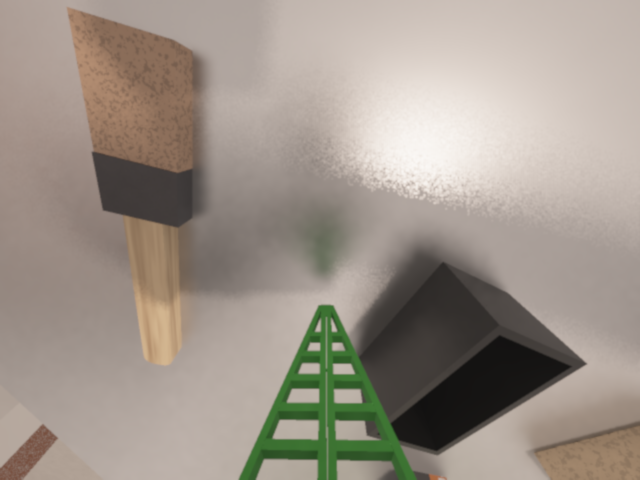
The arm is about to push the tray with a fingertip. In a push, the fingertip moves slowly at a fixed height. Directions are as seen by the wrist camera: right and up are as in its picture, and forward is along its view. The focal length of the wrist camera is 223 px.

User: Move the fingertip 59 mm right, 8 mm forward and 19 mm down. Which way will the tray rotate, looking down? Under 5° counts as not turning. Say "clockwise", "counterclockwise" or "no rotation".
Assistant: clockwise

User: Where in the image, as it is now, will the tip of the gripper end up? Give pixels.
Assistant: (425, 335)

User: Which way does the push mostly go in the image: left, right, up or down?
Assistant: right
